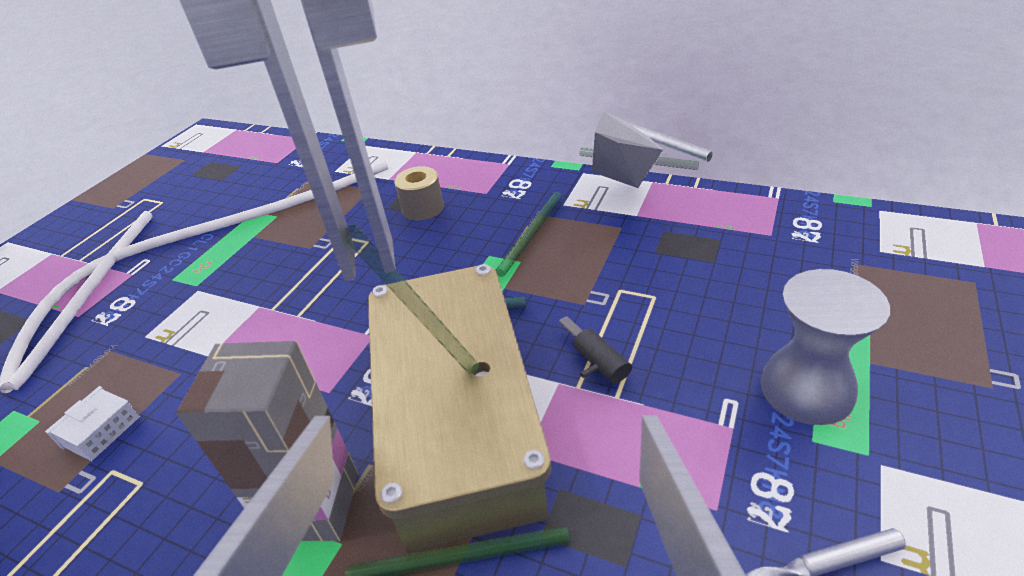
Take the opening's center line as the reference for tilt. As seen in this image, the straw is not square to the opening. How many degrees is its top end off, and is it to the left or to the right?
21 degrees, to the left
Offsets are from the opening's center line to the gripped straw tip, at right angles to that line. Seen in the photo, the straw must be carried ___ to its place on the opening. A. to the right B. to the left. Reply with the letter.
A
